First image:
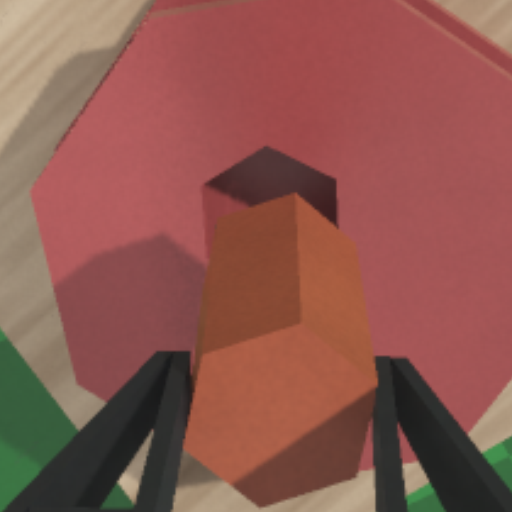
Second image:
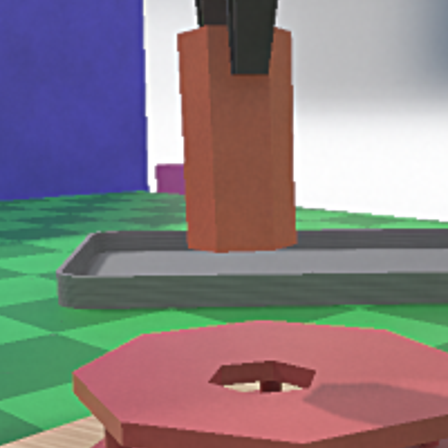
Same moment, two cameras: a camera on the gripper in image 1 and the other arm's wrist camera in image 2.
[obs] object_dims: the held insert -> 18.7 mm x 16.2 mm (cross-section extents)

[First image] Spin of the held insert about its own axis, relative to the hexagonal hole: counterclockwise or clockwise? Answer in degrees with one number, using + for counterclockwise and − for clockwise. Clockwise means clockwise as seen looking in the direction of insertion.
-14.6
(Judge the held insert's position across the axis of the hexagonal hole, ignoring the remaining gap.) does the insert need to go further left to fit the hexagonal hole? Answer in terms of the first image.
yes
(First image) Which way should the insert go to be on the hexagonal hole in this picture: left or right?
left
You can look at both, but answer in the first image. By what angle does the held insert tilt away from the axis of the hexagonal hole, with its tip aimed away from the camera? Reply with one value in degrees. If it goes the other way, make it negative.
1.5
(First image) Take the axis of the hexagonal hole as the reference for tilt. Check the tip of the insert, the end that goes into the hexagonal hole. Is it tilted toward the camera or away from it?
Away from it
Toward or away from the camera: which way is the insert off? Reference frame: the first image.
Toward the camera
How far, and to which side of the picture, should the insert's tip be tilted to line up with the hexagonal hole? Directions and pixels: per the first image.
2.0° to the right
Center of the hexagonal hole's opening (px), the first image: (270, 218)
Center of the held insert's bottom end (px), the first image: (278, 268)
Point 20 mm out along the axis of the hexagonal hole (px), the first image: (264, 282)
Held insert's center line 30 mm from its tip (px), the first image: (280, 392)
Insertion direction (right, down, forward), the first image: [-0.01, -0.24, 0.97]
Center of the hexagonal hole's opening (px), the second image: (263, 376)
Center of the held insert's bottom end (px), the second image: (242, 245)
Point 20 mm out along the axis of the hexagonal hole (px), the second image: (263, 265)
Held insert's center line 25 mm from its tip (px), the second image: (236, 94)
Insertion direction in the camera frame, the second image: [0.00, 0.97, 0.25]
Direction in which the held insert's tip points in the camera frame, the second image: [0.03, 0.97, 0.22]
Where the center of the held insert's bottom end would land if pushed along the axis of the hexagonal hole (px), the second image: (243, 374)
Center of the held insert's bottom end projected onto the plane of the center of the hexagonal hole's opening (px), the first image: (284, 196)
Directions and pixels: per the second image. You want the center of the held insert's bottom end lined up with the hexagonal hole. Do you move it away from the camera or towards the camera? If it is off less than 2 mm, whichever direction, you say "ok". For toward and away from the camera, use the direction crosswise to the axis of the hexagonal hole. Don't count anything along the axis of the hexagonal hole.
ok
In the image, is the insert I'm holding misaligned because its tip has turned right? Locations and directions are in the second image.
Yes
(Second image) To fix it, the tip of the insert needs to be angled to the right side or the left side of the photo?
It needs to be angled to the left side.
